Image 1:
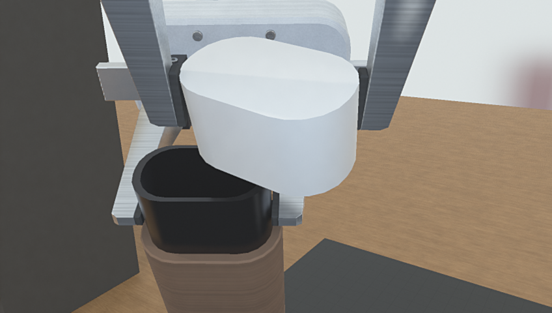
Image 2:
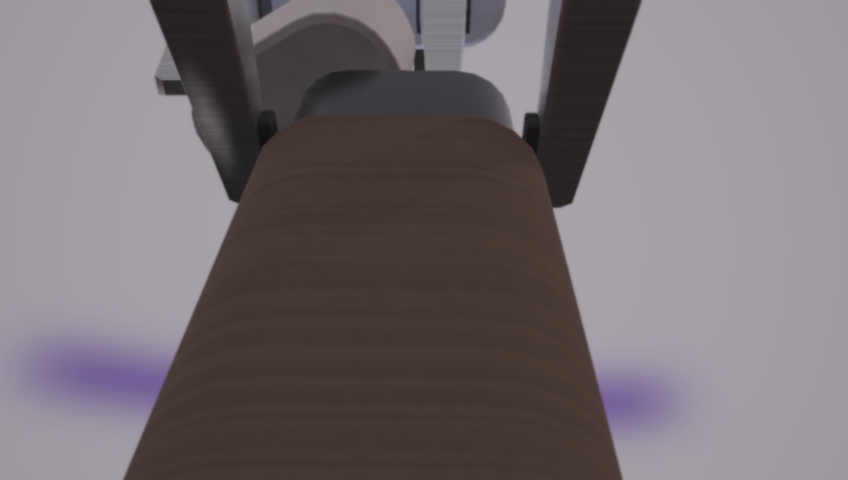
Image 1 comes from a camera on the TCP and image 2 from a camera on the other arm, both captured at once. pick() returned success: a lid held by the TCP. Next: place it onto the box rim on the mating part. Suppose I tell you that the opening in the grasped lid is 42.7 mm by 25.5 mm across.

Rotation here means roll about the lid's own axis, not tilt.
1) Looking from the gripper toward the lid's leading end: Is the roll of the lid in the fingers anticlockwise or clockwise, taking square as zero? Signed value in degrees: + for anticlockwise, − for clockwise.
-30

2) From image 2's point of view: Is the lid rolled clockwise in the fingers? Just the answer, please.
No

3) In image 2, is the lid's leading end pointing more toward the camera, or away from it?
Toward
